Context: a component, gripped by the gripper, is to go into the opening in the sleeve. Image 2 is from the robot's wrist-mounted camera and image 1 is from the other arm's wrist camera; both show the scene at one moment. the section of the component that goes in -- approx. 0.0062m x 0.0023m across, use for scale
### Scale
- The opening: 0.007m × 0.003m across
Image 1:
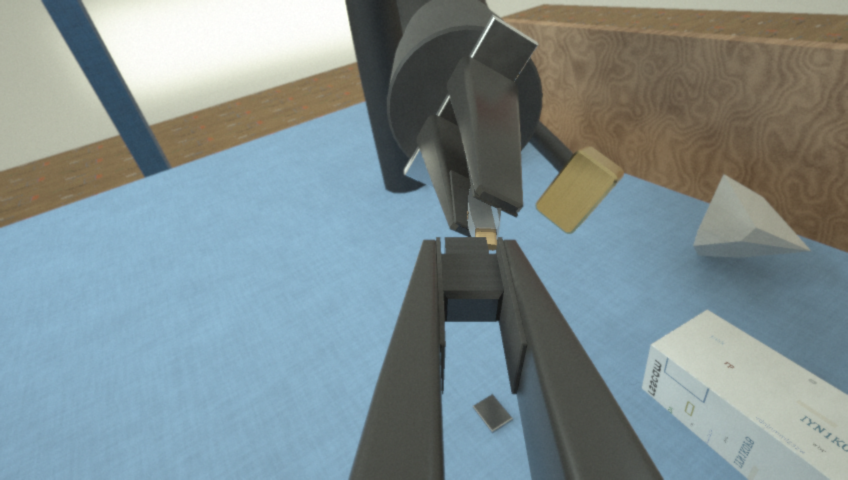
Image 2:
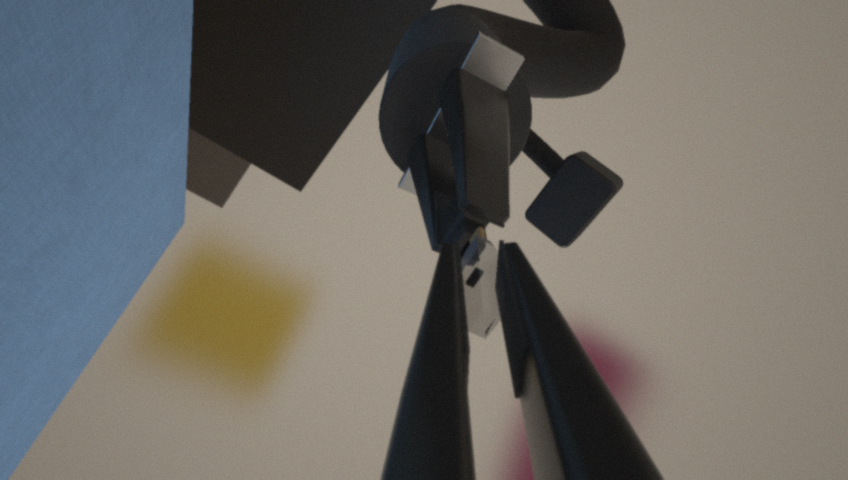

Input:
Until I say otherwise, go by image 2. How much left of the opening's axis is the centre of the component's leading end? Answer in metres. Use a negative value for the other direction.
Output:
-0.004

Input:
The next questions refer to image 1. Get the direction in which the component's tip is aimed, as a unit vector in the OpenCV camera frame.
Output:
[-0.09, 0.51, -0.86]

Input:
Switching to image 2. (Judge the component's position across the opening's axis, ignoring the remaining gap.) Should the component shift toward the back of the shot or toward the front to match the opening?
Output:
Toward the back

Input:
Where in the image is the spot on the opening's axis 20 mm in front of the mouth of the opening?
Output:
[472, 293]

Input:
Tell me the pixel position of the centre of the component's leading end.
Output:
[476, 235]

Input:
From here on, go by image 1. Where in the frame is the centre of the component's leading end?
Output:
[486, 247]

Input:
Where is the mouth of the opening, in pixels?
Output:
[464, 247]

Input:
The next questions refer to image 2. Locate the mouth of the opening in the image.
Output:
[467, 249]

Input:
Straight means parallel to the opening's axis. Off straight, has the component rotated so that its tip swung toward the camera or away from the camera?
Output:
Away from the camera

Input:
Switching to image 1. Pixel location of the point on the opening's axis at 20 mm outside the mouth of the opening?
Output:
[459, 209]

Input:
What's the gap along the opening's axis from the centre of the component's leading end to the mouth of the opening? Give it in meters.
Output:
0.000 m

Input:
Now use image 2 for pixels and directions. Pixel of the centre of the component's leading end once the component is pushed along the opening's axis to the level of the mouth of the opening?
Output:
[476, 234]

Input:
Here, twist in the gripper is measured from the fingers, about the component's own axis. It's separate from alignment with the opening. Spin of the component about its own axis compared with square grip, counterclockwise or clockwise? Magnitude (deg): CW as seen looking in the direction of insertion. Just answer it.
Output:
clockwise, 28.6 degrees

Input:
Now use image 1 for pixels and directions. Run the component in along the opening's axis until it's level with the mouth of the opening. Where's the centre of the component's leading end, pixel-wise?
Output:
[486, 248]

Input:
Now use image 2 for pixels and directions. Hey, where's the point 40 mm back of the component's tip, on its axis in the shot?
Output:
[483, 320]

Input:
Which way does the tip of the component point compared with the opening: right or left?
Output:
Right

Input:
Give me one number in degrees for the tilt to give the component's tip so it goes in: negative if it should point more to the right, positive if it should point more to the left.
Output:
+2.1°

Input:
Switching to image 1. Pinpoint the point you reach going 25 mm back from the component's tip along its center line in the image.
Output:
[483, 208]

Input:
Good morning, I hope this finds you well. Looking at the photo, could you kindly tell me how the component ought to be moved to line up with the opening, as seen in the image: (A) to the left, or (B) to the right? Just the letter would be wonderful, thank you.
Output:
A

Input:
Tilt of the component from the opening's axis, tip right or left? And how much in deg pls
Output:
left, 3.7 degrees

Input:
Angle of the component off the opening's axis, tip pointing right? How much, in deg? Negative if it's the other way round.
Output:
-3.7
